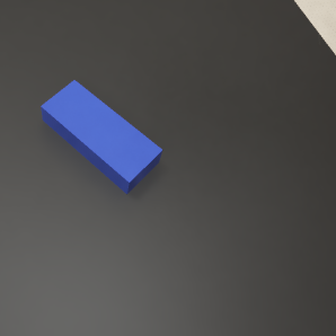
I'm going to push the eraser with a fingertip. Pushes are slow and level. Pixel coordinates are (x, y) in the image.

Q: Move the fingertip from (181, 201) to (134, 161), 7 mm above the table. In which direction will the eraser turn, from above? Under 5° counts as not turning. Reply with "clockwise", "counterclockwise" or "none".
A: none
